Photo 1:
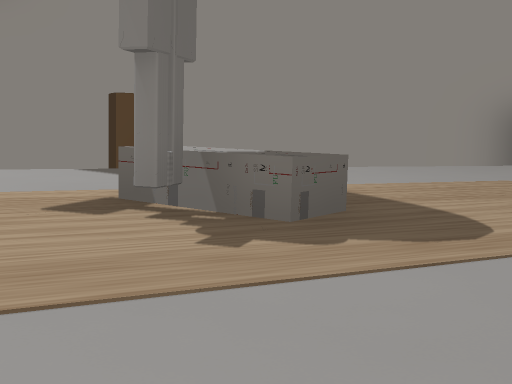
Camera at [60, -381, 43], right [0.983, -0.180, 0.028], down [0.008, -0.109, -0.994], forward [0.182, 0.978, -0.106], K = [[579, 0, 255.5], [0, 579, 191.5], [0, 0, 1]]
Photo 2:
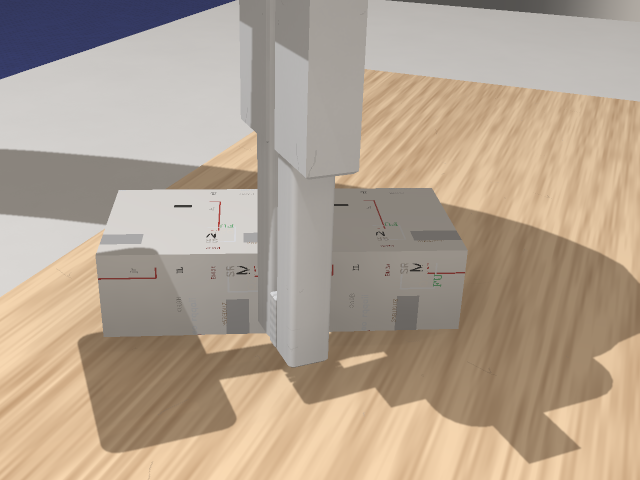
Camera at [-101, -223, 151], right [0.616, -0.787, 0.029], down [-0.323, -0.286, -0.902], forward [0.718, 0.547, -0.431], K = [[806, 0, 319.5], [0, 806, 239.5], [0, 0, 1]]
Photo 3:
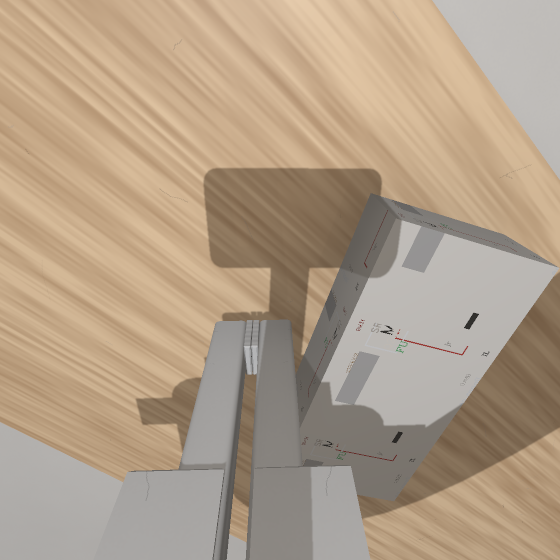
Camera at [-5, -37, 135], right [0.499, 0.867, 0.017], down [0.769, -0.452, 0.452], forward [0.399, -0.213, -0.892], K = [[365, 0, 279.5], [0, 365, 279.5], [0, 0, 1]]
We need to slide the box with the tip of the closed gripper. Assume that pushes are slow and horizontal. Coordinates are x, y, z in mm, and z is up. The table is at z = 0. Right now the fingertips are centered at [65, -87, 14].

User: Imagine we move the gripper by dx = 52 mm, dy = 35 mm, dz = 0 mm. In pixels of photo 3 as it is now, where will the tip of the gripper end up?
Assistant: [385, 383]

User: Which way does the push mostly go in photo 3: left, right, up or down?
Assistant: right

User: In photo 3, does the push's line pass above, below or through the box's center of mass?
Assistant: Below it

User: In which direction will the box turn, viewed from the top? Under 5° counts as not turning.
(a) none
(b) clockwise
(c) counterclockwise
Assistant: c
